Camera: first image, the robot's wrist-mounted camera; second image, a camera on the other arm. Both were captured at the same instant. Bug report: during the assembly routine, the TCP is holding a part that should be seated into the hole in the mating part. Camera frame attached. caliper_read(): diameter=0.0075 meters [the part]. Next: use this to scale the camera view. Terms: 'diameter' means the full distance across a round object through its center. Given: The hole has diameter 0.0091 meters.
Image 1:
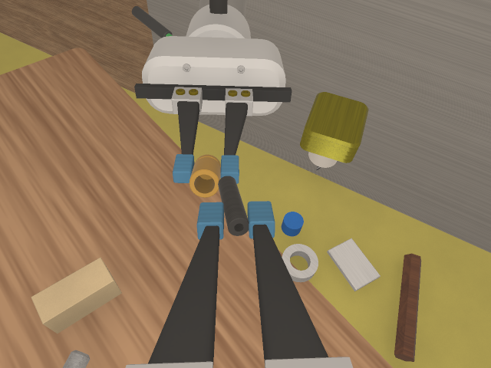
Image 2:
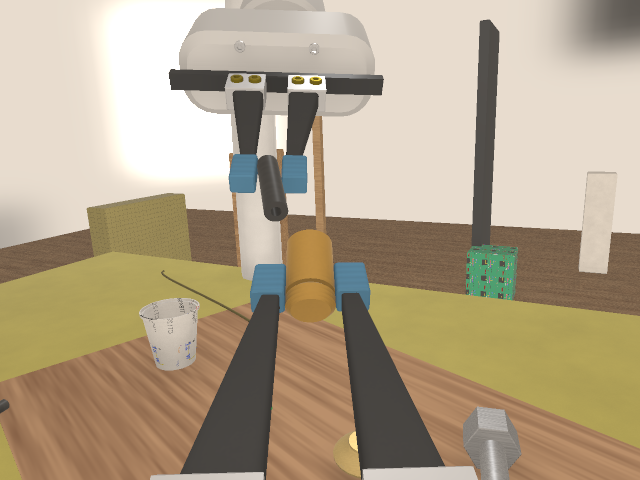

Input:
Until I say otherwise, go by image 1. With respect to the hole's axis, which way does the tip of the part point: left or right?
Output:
left
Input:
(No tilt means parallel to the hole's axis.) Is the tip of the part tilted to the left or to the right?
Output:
The tip is tilted to the left.
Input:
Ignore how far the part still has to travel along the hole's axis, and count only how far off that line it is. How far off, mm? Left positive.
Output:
-9.5 mm
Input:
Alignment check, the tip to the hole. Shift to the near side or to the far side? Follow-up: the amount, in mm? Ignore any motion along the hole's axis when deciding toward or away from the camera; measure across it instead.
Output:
far side, 5.3 mm
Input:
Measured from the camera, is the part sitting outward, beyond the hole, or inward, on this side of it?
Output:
Inward
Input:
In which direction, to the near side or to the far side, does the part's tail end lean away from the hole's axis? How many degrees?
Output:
far side, 7 degrees
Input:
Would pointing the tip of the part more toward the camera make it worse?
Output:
Yes
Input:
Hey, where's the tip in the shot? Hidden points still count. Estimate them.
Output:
(227, 183)
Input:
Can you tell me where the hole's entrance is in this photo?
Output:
(204, 184)
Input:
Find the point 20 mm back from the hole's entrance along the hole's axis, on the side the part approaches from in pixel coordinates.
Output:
(200, 203)
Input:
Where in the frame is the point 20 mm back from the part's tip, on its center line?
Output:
(234, 210)
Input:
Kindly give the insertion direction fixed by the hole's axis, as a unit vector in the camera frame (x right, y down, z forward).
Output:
[-0.03, -0.37, 0.93]
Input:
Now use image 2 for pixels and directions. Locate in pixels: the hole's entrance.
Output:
(309, 244)
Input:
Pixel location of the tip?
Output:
(276, 211)
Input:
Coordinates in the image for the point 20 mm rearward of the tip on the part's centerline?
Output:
(270, 178)
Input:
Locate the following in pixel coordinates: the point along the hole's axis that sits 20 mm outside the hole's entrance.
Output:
(308, 200)
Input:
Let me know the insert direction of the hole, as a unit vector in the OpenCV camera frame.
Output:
[0.03, 0.72, -0.69]
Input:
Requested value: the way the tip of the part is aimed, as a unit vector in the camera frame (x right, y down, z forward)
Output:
[0.18, 0.61, -0.77]
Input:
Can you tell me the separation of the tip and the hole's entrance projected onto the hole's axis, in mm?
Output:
10.0 mm
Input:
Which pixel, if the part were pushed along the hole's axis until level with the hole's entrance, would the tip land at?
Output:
(274, 235)
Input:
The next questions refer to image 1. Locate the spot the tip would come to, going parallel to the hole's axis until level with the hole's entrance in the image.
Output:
(227, 175)
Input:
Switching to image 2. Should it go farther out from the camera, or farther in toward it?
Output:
Farther out from the camera, 3.7 mm.
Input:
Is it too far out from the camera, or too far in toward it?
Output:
Too far in toward the camera, 3.7 mm.
